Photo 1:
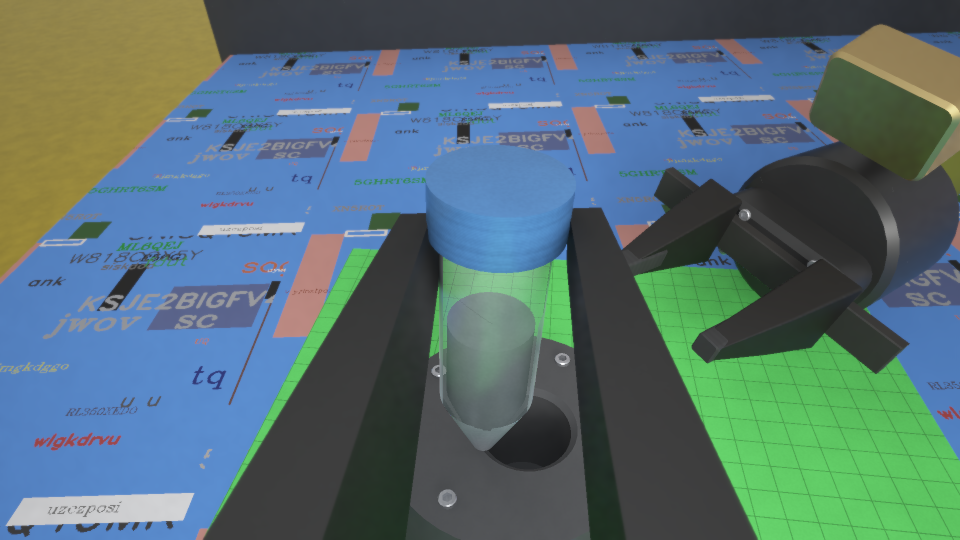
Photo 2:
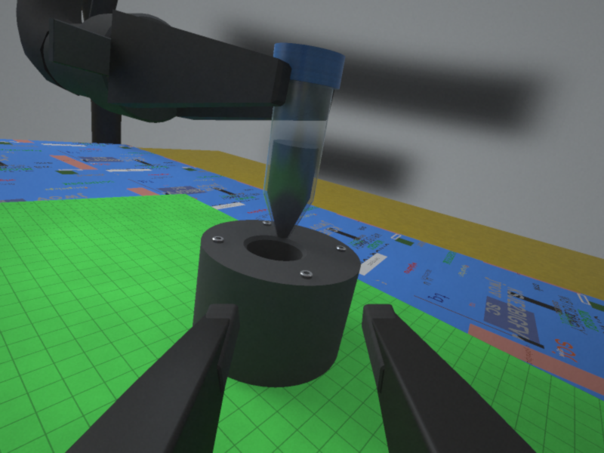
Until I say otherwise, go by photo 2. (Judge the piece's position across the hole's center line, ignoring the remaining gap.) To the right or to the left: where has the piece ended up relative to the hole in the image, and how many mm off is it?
To the right, 2.5 mm
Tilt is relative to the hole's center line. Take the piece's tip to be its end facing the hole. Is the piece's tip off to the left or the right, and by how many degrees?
The right, 1.6°
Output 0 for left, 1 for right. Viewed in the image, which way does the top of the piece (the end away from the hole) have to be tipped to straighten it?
1
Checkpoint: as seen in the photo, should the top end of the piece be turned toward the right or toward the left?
right
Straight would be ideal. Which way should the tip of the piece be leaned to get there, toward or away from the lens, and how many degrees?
Toward the lens, 3.3°
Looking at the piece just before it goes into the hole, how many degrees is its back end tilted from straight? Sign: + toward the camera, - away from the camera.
+3.3°
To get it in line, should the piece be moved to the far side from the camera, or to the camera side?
To the camera side, 14.1 mm.
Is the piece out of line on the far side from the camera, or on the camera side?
On the far side from the camera, 14.1 mm.
